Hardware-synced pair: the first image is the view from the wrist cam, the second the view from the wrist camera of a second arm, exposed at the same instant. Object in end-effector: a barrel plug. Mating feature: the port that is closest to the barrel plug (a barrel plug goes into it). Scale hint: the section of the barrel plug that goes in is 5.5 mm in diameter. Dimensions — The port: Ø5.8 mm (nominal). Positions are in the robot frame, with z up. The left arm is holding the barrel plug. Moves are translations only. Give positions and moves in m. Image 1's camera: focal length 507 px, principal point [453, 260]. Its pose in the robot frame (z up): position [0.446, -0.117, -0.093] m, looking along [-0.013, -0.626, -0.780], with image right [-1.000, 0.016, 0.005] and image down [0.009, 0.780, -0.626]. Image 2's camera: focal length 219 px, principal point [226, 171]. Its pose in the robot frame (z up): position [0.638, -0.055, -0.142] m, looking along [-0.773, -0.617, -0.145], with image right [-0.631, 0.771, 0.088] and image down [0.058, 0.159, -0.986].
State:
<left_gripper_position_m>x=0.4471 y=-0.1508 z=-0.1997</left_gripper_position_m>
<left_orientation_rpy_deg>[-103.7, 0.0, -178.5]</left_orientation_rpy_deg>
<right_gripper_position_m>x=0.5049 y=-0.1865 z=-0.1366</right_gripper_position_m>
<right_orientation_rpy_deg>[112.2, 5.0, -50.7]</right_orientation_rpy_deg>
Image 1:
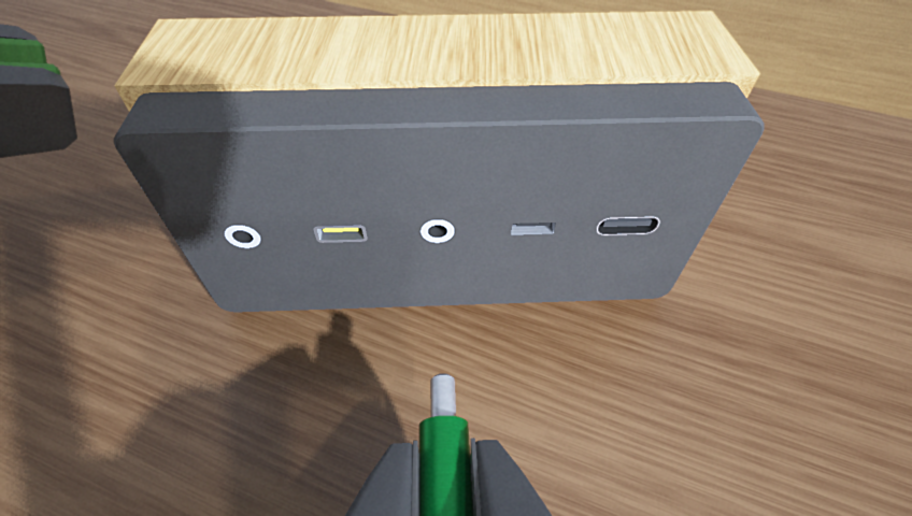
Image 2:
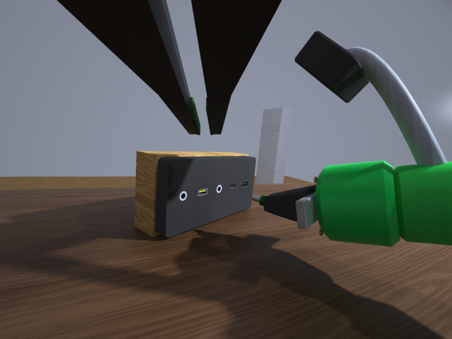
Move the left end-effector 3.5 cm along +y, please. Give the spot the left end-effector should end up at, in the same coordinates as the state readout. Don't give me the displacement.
x=0.4471 y=-0.1158 z=-0.1997

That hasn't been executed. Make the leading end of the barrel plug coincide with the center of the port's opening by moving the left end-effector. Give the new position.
x=0.4484 y=-0.1953 z=-0.1997
